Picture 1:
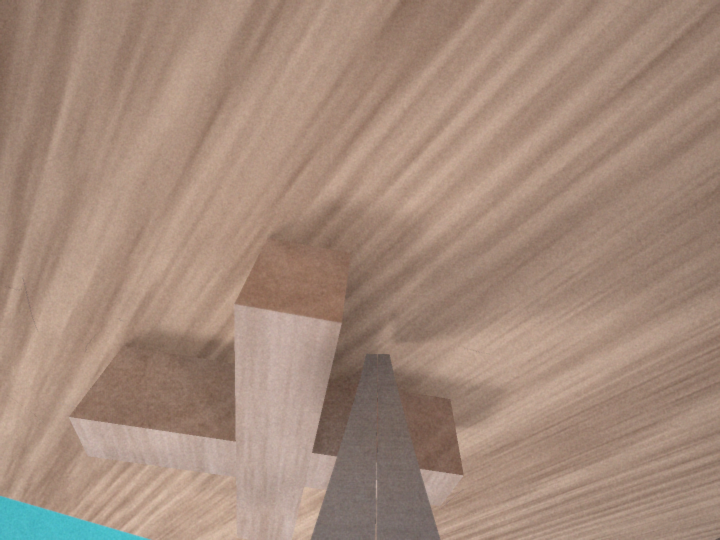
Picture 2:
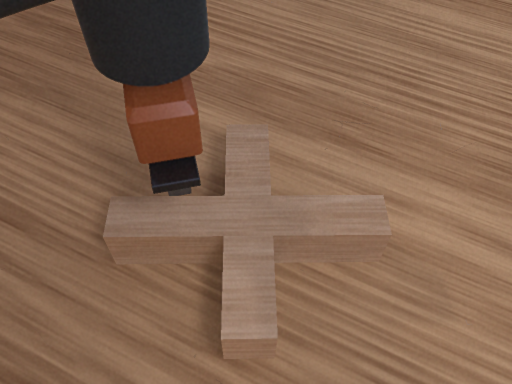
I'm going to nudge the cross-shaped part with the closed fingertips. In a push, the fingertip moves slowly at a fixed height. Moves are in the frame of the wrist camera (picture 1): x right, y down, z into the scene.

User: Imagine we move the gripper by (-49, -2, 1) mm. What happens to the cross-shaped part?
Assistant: It slides, and turns counterclockwise by about 25° (seen from above).

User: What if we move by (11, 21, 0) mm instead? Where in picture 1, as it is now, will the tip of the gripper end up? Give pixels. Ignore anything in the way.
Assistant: (408, 422)

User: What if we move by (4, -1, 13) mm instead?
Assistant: (385, 354)

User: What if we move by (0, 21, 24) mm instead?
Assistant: (375, 400)
